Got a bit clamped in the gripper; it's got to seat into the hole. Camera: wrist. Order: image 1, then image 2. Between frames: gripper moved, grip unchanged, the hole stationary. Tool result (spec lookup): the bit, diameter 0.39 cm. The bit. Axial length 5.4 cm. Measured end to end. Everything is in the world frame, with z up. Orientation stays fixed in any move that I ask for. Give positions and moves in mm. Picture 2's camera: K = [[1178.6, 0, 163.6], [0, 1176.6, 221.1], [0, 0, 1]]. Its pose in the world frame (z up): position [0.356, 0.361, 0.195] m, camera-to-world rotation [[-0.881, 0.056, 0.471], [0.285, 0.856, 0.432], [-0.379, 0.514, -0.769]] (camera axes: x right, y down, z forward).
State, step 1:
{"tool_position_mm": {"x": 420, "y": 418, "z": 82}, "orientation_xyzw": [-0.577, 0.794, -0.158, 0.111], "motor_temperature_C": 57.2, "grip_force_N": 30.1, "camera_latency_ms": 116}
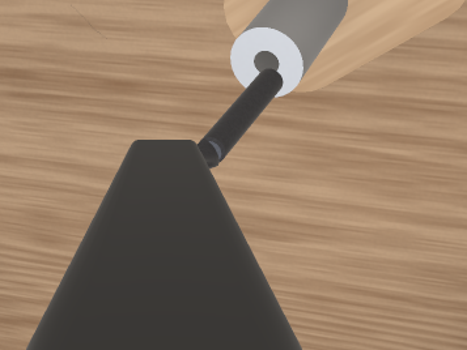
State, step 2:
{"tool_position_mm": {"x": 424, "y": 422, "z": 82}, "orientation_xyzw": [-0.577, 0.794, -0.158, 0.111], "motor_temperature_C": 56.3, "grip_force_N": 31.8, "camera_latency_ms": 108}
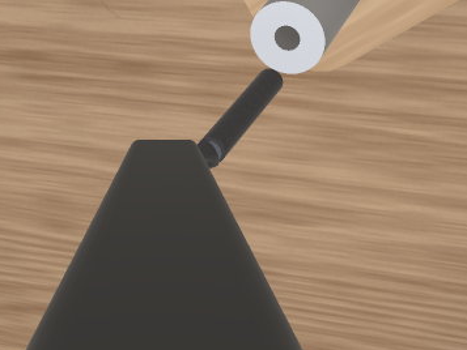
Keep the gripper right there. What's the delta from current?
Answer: {"x": 0, "y": 0, "z": 0}

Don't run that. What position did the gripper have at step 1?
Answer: {"x": 420, "y": 418, "z": 82}

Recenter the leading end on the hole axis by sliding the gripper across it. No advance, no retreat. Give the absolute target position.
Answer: {"x": 425, "y": 420, "z": 82}
